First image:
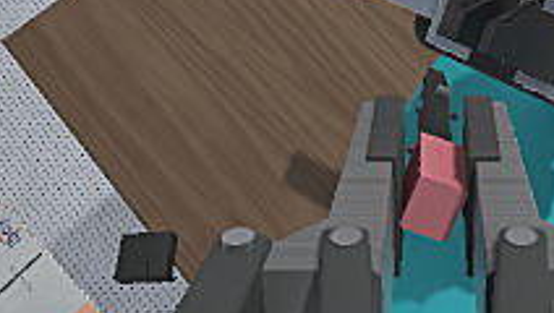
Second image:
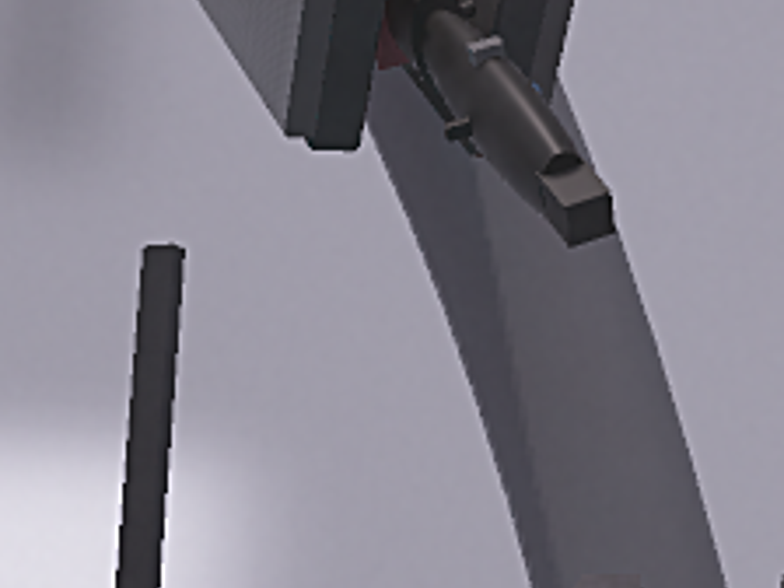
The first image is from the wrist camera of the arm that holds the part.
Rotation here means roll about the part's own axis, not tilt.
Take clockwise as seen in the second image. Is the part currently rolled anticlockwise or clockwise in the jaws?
anticlockwise
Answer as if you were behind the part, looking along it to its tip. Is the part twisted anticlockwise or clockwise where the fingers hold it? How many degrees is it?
21 degrees clockwise
